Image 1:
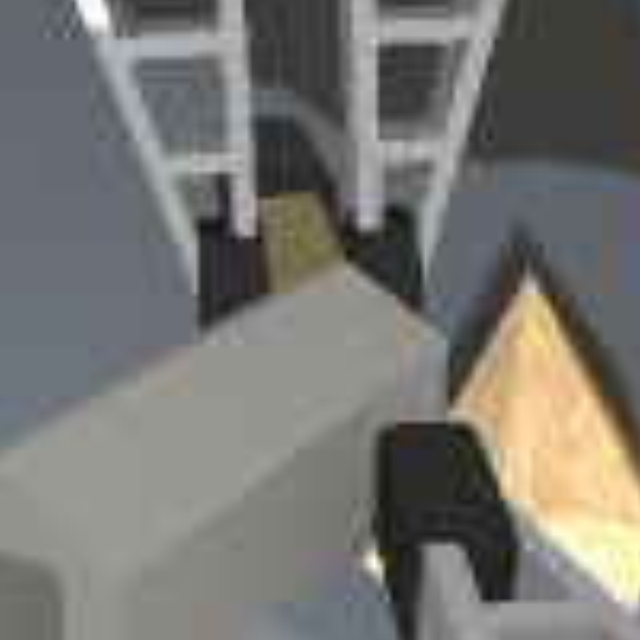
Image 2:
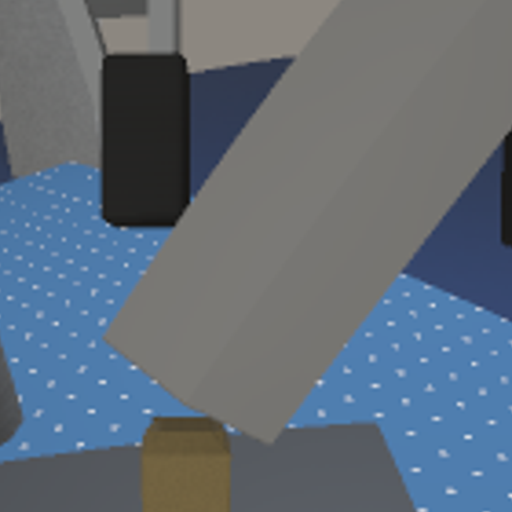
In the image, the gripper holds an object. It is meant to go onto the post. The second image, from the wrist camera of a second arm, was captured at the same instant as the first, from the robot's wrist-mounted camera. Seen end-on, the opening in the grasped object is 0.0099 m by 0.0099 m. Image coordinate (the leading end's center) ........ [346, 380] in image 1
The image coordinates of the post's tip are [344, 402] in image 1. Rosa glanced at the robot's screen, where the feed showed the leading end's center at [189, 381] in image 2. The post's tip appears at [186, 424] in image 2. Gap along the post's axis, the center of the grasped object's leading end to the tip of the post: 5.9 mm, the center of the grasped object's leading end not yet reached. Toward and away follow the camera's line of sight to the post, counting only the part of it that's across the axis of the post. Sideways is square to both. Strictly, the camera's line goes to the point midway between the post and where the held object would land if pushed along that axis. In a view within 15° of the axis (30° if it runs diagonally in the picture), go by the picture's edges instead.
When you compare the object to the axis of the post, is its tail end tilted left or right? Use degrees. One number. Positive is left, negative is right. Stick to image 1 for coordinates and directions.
32
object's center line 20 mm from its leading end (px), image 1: [230, 461]

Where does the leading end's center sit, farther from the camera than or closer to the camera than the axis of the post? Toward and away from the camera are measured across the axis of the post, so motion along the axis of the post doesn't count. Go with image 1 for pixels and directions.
closer

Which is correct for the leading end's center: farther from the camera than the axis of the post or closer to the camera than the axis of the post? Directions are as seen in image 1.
closer
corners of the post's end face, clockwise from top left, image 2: [151, 414], [220, 414], [223, 435], [148, 435]
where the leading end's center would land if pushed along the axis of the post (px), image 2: [189, 436]
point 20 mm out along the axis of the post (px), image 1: [372, 486]
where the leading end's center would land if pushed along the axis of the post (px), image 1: [338, 359]

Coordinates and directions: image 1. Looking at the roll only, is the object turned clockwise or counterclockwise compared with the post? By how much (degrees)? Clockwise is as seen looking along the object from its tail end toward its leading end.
4° clockwise

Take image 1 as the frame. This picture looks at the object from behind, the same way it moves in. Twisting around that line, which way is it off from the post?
Clockwise.
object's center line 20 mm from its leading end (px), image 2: [303, 219]
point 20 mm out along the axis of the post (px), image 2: [186, 240]

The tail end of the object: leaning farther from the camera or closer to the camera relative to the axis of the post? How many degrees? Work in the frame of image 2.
0°
